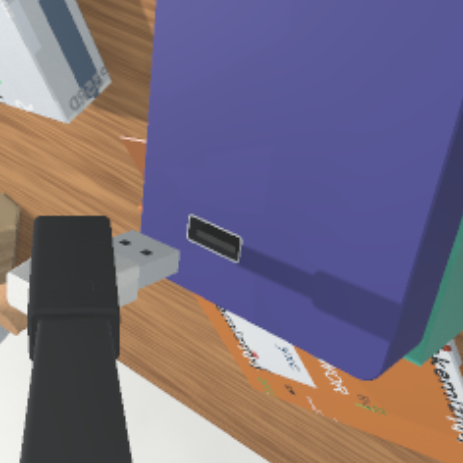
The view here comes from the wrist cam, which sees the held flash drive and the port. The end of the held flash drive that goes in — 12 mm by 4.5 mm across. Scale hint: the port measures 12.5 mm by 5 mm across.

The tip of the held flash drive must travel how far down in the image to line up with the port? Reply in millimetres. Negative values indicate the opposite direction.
2.7
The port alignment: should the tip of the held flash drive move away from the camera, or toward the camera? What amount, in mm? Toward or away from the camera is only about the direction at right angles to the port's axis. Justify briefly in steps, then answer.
Tip at (155, 250), port at (213, 238)
Gap along the axis ≈ 11.5 mm
Pushed straight in, it lands at (194, 231)
Its miss has a component of 14.6 px away from the camera
Scale that way ≈ 3.71 px/mm
Offset = 14.6 / 3.71 = 3.9 mm
=> 3.9 mm toward
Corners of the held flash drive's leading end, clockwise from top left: (132, 229), (181, 250), (178, 272), (131, 250)
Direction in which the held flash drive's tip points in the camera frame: [0.67, -0.36, 0.65]
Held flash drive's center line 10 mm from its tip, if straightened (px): (118, 268)
